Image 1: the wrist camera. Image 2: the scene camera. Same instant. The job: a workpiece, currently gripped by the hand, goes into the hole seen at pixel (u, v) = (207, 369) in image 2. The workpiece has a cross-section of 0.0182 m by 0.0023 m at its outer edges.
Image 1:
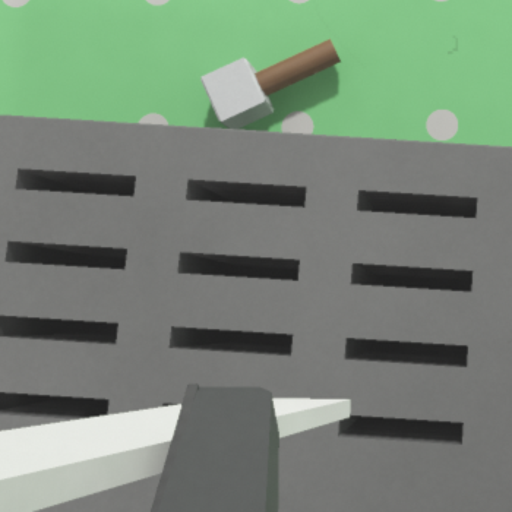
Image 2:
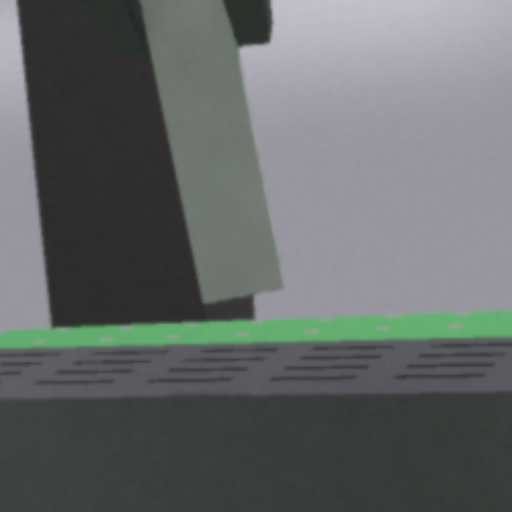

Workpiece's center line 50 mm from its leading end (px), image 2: (196, 59)

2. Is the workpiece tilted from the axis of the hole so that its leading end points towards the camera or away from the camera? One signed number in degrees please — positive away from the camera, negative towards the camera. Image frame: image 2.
-3.3

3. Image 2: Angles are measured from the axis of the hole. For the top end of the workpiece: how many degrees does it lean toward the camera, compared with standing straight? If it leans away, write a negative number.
-3.3°
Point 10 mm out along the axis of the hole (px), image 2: (203, 325)
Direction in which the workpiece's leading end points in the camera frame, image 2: [0.20, 0.95, 0.23]
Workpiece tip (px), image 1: (286, 407)
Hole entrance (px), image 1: (231, 341)
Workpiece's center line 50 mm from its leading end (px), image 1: (103, 445)
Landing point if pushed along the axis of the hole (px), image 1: (306, 397)
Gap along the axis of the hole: 17.5 mm

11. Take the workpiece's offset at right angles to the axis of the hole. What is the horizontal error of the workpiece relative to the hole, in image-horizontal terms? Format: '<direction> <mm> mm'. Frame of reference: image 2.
right 9.5 mm

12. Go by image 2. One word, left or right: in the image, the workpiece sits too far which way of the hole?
right

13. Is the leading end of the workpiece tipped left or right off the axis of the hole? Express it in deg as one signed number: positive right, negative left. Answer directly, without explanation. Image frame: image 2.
7.2

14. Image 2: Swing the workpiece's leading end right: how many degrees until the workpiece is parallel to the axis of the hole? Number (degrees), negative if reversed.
-7.2
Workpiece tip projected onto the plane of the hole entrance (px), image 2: (250, 375)
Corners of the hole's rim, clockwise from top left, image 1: (171, 326), (293, 334), (291, 356), (168, 348)
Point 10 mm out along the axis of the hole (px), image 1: (214, 342)
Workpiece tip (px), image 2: (244, 295)

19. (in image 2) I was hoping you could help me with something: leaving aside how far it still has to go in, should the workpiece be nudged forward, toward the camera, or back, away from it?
back

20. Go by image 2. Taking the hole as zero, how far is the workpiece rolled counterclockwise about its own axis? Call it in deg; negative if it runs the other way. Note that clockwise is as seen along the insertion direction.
3.7

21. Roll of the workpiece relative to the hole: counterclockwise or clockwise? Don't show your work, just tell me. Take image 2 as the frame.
Counterclockwise

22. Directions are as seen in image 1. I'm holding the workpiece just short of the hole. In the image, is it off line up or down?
down

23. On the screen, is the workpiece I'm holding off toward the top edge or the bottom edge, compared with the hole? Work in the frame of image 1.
bottom
